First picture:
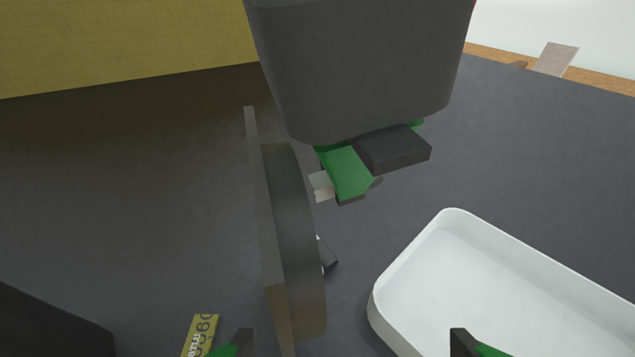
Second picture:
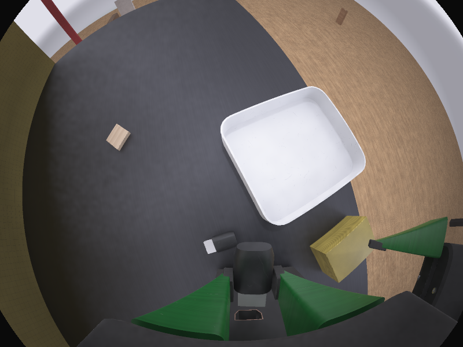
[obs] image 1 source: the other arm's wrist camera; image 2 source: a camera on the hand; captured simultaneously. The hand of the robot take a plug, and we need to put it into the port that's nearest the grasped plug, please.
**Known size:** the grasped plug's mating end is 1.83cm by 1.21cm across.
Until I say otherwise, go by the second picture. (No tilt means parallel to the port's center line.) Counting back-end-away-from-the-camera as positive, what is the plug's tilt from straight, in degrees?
-9 degrees

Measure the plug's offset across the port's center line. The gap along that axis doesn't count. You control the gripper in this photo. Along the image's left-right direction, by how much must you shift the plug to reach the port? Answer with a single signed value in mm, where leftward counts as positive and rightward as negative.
+2 mm

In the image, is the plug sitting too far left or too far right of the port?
Right

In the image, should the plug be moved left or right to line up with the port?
Left

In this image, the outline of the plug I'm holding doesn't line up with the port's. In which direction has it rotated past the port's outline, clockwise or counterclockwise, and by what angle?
Clockwise, 7°.
